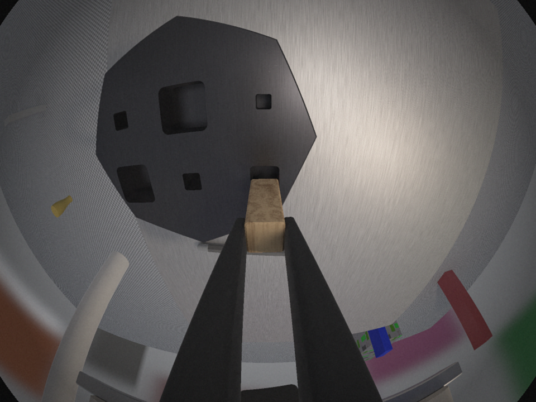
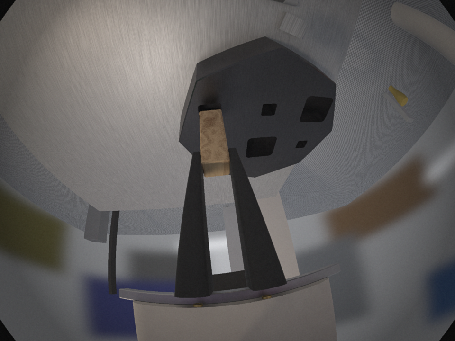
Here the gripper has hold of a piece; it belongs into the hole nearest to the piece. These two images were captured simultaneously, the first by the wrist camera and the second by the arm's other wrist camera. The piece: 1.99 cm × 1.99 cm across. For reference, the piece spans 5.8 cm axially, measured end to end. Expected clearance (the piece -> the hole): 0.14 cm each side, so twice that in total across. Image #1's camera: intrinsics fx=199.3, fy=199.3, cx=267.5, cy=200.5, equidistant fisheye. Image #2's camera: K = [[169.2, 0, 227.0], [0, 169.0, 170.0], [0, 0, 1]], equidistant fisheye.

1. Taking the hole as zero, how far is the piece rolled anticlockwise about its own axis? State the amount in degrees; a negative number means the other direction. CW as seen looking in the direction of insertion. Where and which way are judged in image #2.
0
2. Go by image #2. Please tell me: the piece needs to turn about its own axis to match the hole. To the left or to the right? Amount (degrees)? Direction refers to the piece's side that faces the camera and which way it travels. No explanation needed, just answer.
0°
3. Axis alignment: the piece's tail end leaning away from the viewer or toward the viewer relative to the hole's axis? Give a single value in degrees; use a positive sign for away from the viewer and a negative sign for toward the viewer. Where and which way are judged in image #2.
2
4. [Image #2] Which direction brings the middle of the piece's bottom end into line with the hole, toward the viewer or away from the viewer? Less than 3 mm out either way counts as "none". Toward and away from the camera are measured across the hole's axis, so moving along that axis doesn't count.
away
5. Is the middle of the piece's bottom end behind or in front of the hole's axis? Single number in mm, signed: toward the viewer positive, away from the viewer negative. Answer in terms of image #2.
4
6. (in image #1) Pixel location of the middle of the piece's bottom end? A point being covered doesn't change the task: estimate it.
[264, 190]
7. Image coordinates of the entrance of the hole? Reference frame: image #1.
[264, 179]
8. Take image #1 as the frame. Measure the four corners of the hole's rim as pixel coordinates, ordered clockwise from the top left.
[250, 166], [279, 166], [278, 192], [251, 192]
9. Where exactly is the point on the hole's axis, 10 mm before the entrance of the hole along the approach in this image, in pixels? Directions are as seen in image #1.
[264, 185]
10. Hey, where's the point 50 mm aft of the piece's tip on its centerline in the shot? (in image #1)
[265, 230]
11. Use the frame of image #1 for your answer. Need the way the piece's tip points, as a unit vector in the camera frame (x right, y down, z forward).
[-0.02, -0.47, 0.88]
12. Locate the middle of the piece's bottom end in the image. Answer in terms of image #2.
[210, 118]
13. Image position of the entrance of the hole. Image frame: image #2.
[210, 113]
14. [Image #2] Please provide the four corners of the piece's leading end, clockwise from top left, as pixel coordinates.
[200, 111], [220, 109], [220, 124], [202, 126]
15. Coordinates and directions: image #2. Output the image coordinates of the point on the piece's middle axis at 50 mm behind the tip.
[215, 161]
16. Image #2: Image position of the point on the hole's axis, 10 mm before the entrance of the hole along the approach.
[210, 119]
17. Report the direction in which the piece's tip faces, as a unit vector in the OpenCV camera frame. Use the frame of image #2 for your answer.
[-0.13, -0.84, 0.52]
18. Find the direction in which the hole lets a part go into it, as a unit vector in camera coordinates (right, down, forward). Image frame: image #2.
[-0.13, -0.83, 0.55]
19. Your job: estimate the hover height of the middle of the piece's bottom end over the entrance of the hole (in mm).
12 mm
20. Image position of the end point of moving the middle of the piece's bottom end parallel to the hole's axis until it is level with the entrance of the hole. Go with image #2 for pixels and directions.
[210, 110]
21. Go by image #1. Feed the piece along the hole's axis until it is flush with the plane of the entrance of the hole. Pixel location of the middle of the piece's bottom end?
[264, 183]
